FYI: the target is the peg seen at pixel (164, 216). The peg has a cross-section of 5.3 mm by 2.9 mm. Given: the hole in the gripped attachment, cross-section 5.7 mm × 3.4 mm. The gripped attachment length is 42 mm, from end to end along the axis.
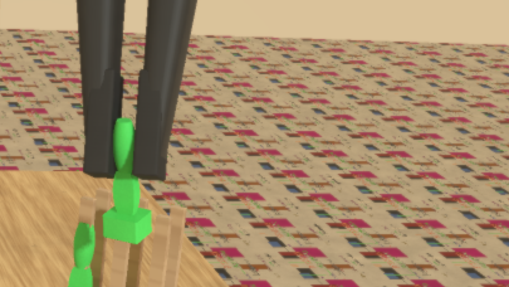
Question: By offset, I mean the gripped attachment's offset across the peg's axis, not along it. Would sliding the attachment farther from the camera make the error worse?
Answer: No

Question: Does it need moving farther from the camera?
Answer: Yes.

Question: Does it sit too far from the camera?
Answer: No.

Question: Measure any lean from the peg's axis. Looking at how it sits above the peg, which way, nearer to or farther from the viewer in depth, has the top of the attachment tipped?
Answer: Toward the viewer

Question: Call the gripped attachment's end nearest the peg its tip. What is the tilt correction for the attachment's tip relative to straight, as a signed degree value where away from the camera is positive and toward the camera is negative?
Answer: -7°

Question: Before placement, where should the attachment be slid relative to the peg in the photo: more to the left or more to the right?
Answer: It should be slid more to the right.

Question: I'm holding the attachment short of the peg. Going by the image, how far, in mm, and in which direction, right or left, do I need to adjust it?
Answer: 12 mm, right

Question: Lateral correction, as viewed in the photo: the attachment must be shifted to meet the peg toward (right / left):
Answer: Right

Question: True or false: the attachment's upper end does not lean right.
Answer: true

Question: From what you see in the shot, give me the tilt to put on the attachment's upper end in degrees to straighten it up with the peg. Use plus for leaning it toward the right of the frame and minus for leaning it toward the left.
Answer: 7°

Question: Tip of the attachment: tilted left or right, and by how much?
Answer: Right by 7°

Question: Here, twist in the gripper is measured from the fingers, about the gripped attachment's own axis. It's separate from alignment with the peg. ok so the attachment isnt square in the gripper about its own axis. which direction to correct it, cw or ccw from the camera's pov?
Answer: ccw
